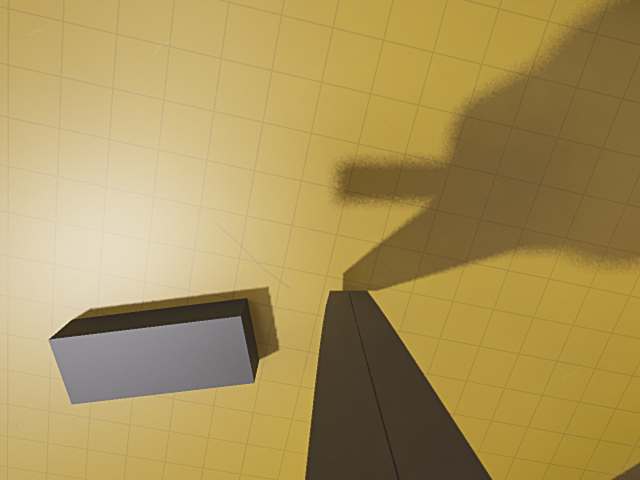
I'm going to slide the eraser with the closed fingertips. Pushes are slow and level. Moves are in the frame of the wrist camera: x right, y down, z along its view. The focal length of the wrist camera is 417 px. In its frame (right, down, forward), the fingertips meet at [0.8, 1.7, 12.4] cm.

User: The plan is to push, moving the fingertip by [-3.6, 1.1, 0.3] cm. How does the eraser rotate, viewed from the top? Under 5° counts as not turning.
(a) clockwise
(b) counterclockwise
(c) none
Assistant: c

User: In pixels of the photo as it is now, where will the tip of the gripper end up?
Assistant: [229, 330]

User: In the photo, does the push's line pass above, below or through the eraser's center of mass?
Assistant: Through it

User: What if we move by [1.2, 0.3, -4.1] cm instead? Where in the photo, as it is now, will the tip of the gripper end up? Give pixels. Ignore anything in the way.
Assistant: [422, 338]

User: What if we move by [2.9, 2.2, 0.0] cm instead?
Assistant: [444, 371]
